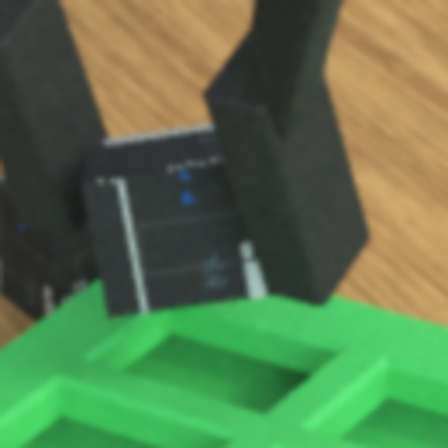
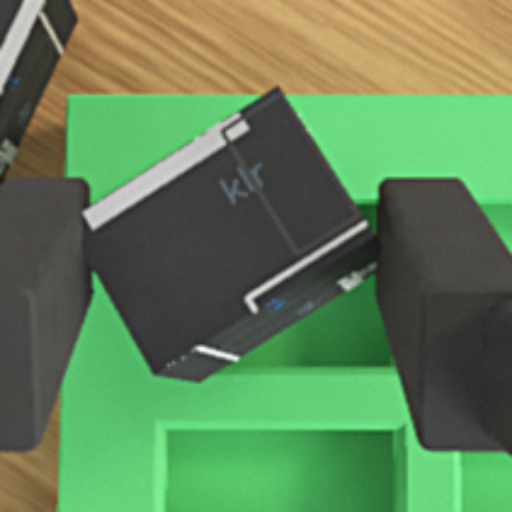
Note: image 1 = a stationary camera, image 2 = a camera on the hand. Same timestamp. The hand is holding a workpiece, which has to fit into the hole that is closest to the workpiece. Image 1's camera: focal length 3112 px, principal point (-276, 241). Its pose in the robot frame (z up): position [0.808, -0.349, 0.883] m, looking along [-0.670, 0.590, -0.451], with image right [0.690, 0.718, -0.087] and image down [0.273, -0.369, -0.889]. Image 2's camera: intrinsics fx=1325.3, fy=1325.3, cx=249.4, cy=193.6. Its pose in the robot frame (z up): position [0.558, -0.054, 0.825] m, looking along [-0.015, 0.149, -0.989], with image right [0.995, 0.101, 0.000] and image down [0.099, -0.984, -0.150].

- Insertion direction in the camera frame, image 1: [0.09, 0.89, 0.45]
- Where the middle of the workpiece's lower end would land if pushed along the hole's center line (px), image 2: (254, 262)
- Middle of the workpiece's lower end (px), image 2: (254, 255)
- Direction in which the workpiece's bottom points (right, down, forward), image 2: [0.19, 0.18, 0.96]
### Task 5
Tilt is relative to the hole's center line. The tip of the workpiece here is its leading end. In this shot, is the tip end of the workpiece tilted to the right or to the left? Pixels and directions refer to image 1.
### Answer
It's tilted to the right.
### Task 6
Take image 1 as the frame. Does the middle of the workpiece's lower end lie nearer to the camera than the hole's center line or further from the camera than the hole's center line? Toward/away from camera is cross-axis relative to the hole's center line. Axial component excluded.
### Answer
Further
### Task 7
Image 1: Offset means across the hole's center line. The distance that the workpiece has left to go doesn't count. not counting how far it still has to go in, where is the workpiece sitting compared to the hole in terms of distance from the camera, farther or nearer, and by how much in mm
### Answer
farther, 3.7 mm
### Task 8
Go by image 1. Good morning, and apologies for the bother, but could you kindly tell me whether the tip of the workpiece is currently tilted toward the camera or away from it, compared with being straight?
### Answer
Toward
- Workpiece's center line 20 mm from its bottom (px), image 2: (217, 229)
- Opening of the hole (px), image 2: (280, 281)
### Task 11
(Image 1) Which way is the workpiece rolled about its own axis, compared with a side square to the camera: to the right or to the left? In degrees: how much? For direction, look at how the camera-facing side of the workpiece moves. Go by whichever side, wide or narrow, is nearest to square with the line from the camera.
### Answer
Left, 6°
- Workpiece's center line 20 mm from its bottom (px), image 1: (179, 152)
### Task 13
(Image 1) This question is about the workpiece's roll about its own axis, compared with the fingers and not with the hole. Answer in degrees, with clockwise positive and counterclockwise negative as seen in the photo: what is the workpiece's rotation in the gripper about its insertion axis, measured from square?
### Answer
-31°
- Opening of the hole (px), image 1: (214, 351)
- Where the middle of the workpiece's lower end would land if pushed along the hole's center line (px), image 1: (204, 339)
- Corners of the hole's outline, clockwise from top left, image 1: (90, 356), (170, 297), (340, 346), (262, 410)
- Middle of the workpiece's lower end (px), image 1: (203, 282)
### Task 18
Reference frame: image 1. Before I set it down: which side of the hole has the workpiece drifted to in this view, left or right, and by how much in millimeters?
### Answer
Left, 1.5 millimeters
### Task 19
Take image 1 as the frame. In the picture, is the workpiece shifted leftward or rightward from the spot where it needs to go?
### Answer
It's shifted leftward.
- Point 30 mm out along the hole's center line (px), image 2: (287, 256)
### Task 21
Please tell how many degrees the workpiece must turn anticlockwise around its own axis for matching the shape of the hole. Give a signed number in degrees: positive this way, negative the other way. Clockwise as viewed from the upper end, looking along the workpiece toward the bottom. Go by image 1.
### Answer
-31
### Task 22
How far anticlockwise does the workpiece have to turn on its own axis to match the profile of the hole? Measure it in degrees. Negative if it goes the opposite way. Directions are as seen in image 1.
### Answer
-31
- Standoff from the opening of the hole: 9.5 mm
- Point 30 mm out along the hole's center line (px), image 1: (211, 164)
